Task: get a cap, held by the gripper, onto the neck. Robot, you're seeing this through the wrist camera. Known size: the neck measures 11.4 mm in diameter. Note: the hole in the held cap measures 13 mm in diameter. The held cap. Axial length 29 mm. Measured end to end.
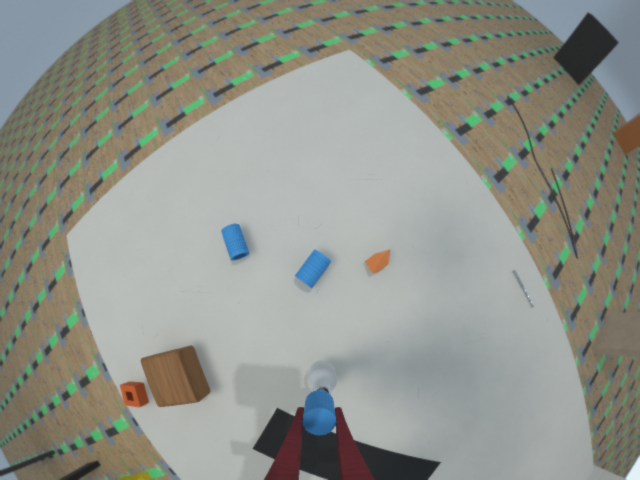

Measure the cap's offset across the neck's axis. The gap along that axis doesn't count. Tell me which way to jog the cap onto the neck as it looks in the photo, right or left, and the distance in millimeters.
Right, 2.2 millimeters

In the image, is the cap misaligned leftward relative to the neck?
Yes
